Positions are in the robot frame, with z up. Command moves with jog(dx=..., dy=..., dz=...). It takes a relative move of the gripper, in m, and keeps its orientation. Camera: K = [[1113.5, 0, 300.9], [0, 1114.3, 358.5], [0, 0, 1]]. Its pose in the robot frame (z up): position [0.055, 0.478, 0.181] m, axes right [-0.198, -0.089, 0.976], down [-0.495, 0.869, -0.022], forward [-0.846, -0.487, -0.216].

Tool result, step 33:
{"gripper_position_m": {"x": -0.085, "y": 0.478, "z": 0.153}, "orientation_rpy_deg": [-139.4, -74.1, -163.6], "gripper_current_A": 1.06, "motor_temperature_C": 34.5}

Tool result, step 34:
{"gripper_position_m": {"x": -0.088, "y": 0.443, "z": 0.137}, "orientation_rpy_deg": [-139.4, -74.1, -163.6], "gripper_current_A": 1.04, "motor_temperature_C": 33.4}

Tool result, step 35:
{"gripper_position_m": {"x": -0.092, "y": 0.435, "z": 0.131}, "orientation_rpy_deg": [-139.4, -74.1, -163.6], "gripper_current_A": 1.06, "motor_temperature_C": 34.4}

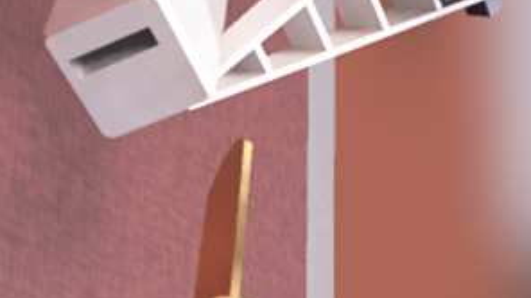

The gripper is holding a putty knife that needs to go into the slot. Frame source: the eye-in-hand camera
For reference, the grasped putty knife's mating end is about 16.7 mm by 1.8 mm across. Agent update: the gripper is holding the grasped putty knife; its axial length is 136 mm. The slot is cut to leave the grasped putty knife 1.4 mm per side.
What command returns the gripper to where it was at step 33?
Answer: jog(dx=0.007, dy=0.043, dz=0.022)
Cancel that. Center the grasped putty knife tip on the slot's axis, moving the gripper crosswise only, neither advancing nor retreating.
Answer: jog(dx=0.027, dy=-0.005, dz=-0.019)
